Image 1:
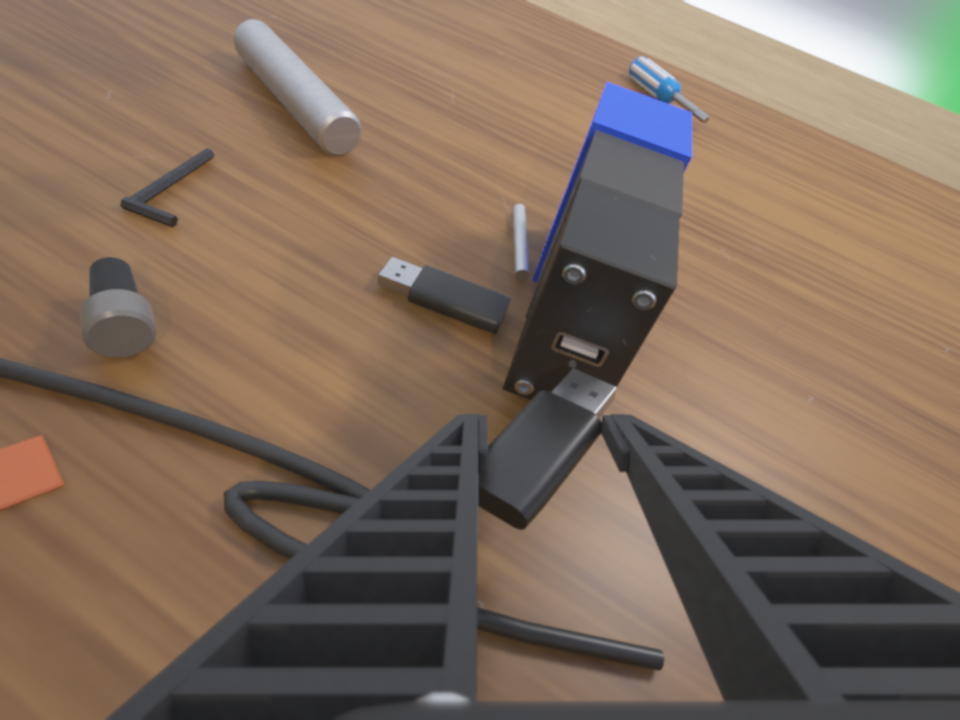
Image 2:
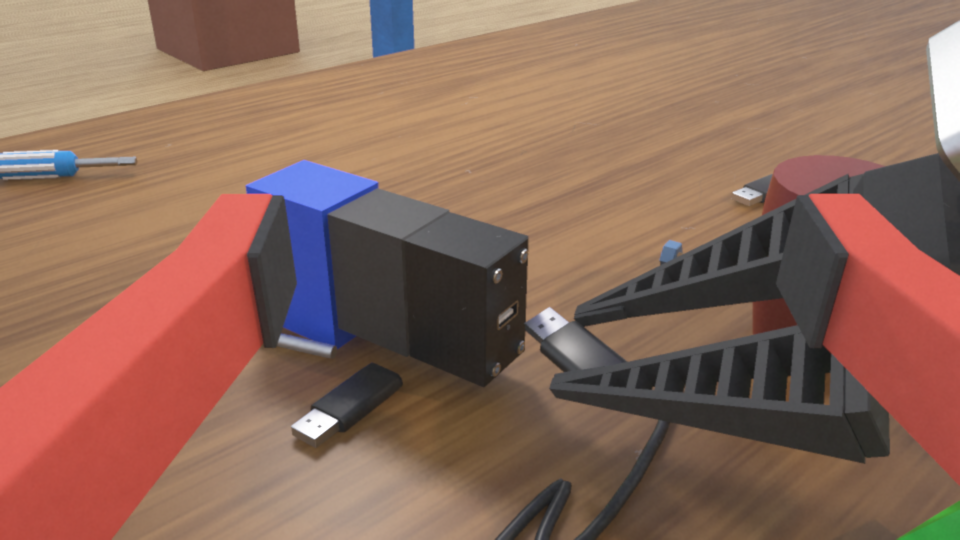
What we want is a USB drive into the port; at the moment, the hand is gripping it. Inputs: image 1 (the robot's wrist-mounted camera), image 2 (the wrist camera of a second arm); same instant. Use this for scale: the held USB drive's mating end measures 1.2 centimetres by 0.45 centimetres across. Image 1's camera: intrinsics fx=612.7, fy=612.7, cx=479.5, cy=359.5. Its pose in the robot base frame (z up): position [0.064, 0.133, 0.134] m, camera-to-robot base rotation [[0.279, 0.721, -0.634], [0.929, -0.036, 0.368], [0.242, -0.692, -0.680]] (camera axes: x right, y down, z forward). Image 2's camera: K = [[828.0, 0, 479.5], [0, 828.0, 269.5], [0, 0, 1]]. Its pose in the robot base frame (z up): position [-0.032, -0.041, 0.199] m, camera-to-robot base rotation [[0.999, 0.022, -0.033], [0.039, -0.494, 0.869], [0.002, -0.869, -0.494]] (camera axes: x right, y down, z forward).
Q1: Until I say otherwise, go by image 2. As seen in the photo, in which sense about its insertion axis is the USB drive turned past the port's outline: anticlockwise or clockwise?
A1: anticlockwise
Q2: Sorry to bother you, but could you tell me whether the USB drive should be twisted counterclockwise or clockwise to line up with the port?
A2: Clockwise
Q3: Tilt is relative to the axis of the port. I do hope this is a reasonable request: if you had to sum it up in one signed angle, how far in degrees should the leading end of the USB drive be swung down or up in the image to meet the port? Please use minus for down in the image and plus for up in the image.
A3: -16°
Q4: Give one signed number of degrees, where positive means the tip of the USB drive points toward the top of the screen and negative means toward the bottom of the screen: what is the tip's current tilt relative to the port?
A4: 16
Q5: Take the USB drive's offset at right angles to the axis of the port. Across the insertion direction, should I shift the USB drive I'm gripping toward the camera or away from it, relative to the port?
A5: I should shift it toward the camera.
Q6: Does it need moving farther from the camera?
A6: No.
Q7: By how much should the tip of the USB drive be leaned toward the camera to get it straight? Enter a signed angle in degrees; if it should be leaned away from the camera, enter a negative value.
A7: 14°
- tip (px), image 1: (593, 383)
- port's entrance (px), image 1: (579, 349)
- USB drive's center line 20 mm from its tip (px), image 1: (552, 432)
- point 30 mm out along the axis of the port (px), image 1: (561, 432)
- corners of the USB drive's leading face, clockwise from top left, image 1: (573, 367), (617, 386), (614, 400), (571, 380)
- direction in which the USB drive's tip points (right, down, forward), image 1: [0.59, -0.52, 0.62]
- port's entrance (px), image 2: (508, 315)
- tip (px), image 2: (537, 318)
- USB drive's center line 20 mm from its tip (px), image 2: (573, 348)
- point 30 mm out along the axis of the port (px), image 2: (580, 341)
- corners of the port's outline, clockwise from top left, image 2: (498, 317), (517, 301), (516, 313), (498, 328)
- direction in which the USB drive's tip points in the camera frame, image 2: [-0.57, -0.48, 0.66]
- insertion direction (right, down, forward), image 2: [-0.83, -0.28, 0.49]
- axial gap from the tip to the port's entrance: 9.3 mm
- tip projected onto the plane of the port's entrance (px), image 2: (515, 311)
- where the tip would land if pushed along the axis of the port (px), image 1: (598, 360)
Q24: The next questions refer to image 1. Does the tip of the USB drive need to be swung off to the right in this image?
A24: No.
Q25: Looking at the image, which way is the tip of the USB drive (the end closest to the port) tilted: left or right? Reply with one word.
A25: right
